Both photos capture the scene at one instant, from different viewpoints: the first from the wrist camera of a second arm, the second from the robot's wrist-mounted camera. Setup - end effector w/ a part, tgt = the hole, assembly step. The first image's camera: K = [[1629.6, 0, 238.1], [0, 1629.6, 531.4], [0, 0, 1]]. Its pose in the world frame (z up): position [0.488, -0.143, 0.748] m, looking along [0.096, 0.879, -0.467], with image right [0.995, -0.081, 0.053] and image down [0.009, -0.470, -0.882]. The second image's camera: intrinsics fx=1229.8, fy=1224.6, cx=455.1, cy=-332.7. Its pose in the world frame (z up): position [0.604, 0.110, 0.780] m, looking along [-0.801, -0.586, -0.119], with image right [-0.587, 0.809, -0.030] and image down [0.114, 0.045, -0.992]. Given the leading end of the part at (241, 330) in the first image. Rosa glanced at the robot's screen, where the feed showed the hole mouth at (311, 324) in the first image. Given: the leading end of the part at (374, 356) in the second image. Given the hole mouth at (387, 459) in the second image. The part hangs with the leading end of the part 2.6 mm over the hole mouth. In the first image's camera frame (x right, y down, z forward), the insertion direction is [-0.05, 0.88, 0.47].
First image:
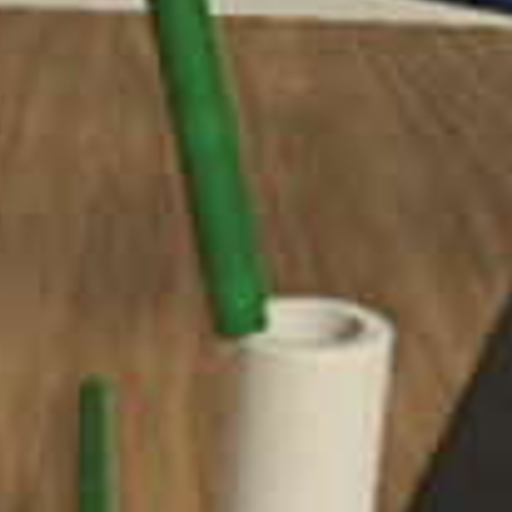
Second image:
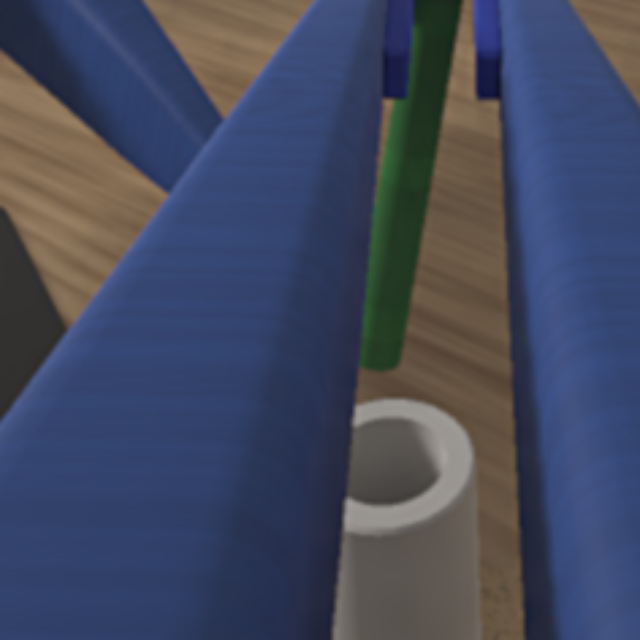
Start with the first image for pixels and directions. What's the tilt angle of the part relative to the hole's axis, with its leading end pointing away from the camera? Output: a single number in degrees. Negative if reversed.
-3
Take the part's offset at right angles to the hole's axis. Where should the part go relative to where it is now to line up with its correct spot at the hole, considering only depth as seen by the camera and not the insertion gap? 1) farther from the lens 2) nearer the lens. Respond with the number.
1
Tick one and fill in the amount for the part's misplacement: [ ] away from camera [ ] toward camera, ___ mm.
Toward camera, 10.0 mm
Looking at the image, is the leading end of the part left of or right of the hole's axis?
Left
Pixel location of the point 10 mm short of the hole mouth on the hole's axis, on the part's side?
(318, 240)
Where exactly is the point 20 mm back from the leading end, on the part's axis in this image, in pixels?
(205, 147)
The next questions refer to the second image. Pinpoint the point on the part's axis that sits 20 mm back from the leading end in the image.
(405, 183)
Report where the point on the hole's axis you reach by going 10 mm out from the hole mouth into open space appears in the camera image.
(383, 371)
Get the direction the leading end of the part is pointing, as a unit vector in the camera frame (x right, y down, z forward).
[-0.17, 0.98, -0.02]
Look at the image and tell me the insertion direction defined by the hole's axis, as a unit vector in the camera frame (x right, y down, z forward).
[0.03, 0.99, 0.12]
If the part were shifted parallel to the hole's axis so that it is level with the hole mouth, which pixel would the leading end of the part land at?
(375, 377)
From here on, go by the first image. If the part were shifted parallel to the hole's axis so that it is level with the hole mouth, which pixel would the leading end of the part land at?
(240, 352)
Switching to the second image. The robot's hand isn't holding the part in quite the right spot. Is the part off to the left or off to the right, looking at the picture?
It's off to the left.
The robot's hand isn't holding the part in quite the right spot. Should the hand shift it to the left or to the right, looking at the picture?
It should shift it to the right.
